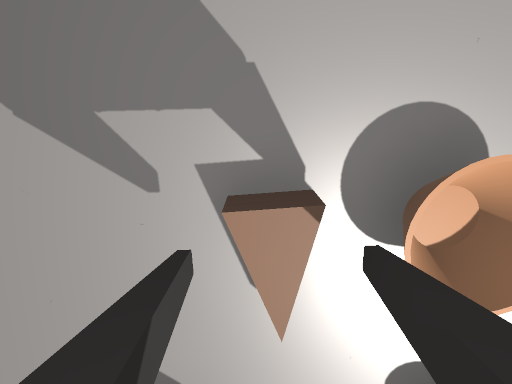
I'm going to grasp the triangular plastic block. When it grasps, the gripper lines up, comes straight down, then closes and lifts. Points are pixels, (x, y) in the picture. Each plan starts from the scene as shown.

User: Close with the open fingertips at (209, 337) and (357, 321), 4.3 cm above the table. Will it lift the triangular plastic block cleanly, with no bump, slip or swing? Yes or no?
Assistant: No

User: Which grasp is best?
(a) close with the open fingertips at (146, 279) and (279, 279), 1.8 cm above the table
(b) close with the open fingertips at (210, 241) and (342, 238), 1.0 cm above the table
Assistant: (b)

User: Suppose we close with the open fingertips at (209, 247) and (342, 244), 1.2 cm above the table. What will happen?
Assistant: It's held firmly, and lifts cleanly.

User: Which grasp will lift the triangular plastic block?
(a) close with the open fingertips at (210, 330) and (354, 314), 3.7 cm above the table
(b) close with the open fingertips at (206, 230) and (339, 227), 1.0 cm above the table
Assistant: (b)

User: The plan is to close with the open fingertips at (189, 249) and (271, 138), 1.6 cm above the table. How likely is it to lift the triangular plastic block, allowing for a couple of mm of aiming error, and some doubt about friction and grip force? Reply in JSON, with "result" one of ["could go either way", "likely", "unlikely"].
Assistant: {"result": "could go either way"}
